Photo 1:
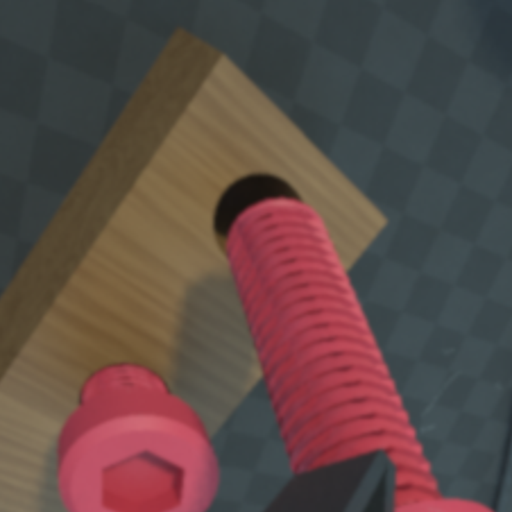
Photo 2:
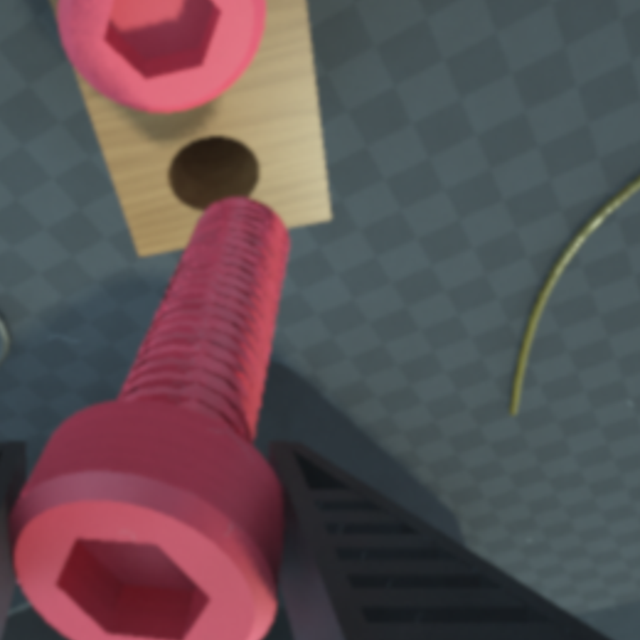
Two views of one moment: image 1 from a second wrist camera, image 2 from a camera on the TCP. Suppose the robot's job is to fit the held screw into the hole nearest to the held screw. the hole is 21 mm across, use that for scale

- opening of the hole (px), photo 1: [261, 225]
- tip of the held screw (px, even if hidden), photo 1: [276, 243]
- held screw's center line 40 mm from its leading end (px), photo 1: [333, 398]
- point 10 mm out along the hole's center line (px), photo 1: [272, 239]
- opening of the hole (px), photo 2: [213, 175]
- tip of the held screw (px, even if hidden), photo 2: [241, 239]
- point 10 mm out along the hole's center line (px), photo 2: [216, 201]
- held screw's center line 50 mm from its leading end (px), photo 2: [193, 391]
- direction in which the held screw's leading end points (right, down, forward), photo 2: [0.25, -0.49, 0.84]
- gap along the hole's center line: 23.1 mm
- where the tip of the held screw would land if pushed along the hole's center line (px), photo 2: [231, 174]
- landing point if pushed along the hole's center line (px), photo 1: [249, 209]
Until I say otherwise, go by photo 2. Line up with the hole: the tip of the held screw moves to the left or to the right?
left
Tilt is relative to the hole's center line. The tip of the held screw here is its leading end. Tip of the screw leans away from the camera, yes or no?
Yes
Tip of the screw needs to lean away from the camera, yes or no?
No
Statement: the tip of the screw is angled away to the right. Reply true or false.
true
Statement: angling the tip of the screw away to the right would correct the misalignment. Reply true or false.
false
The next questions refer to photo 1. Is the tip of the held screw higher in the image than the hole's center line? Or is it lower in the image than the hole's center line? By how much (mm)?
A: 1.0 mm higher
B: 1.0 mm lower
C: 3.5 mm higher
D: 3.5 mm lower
C
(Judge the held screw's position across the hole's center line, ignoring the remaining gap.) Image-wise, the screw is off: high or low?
High
